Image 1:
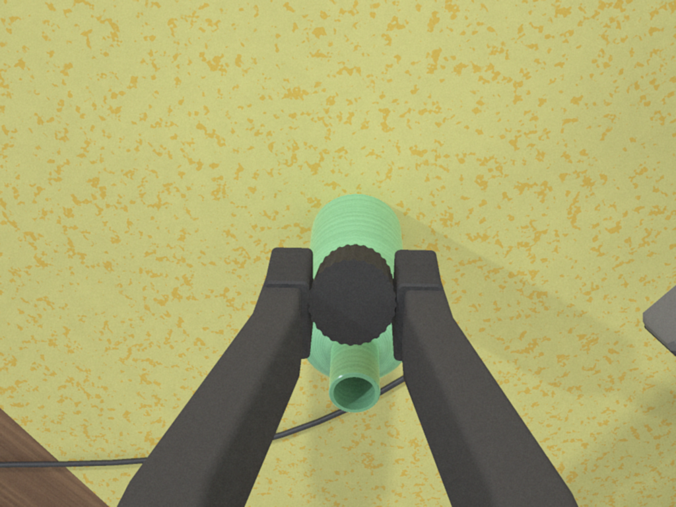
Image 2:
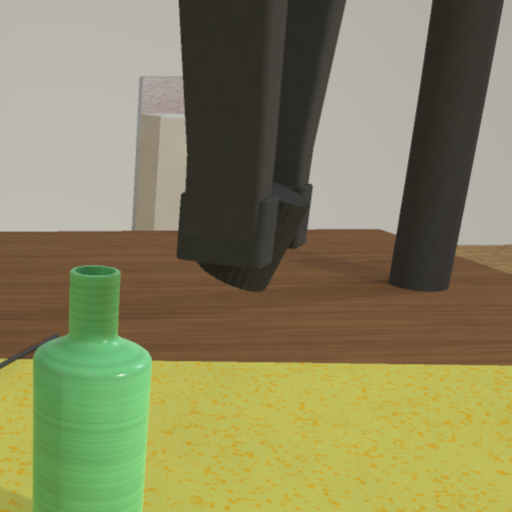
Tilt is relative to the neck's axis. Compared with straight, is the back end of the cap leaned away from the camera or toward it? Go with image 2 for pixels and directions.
Toward the camera
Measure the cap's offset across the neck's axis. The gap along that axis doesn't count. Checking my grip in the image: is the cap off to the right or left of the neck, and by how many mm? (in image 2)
Right, 38 mm
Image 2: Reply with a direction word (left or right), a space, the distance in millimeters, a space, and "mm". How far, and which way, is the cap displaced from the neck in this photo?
right 38 mm
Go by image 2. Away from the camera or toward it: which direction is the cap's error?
Toward the camera.
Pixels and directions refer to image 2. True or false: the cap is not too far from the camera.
True
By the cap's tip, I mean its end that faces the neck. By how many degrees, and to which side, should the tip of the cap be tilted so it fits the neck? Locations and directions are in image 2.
19° to the right
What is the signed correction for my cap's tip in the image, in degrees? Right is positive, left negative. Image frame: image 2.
19°
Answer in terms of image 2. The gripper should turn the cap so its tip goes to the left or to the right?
So the tip goes to the right.
